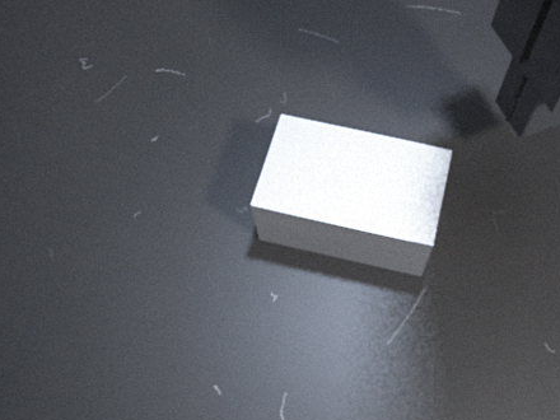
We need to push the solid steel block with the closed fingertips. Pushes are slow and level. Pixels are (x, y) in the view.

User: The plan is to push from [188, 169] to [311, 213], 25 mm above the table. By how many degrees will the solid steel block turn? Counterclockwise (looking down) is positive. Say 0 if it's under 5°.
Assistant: 28

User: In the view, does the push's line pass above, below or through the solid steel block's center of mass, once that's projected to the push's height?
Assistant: Below it

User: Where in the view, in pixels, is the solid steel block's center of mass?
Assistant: [352, 196]

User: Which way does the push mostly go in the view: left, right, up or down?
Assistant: right
